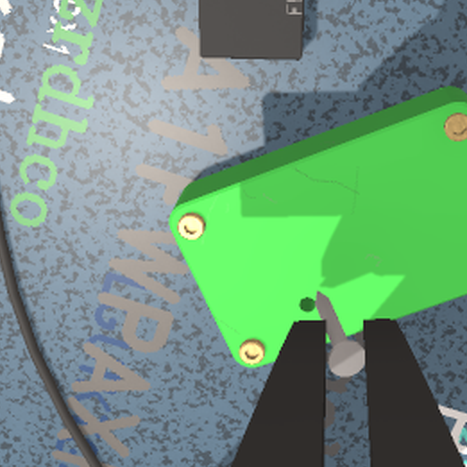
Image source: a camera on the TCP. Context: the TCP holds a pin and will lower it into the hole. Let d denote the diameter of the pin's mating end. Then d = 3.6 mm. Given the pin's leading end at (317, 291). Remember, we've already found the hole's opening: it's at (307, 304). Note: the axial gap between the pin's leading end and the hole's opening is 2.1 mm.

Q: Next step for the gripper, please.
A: Tilt the pin's rear end 13 deg left, pivoting on its tip. Move the pin 2 mm left and 5 mm to the far side. Then push it straight in.

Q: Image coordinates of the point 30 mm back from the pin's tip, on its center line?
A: (347, 359)

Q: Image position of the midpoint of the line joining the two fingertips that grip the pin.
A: (344, 325)

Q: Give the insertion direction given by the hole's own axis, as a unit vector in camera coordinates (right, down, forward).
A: [-0.01, -0.31, 0.95]

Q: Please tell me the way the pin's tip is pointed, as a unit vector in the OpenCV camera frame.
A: [-0.23, -0.31, 0.92]

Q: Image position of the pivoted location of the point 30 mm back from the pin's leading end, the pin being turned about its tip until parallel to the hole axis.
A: (314, 359)

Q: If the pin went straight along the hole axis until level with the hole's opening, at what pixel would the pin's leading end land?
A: (318, 287)

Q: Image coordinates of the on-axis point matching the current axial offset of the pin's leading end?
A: (307, 308)

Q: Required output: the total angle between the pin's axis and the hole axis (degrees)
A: 13 deg
